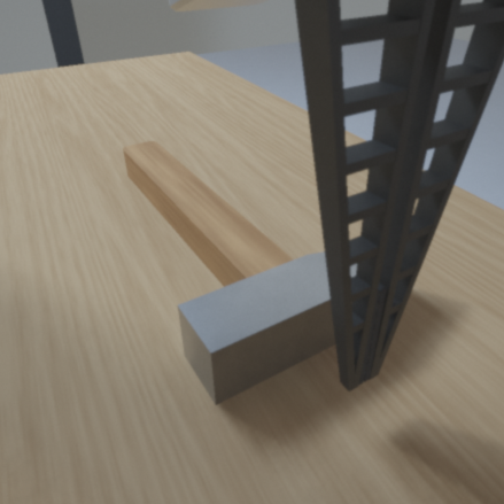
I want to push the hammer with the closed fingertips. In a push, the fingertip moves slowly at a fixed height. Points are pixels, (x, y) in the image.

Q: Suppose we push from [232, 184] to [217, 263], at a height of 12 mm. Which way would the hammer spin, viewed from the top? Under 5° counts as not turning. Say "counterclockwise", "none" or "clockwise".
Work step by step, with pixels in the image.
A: In the image, it goes mostly down.
The center of mass is at [278, 297].
The push's line passes left of the center of mass.
Pushing down, left of the center of mass, turns it counterclockwise.
Answer: counterclockwise
